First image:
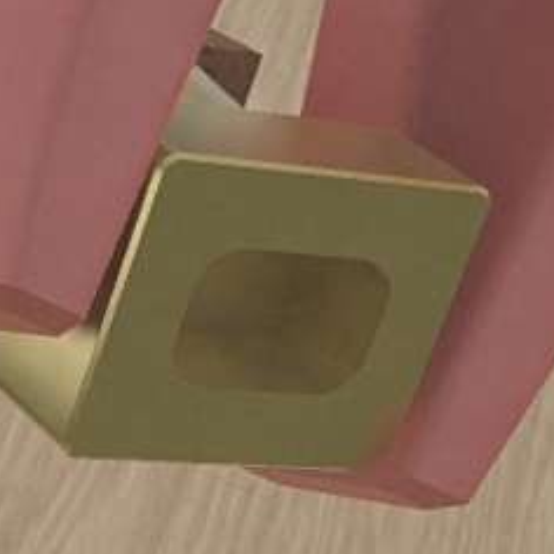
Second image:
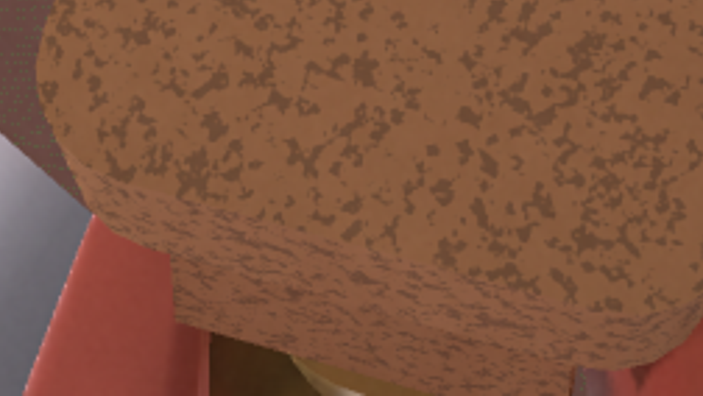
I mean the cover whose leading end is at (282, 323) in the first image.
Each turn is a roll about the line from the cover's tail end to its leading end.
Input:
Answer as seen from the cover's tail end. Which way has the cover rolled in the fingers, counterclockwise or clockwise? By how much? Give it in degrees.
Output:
Clockwise, 17°
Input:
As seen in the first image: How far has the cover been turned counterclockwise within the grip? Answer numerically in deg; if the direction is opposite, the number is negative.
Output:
17
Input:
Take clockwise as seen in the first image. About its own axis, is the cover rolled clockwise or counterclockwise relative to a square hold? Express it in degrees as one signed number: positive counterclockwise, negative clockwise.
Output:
17
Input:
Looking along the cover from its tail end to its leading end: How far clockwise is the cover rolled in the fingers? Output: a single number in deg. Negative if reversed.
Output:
17
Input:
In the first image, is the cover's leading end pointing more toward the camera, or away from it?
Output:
Toward
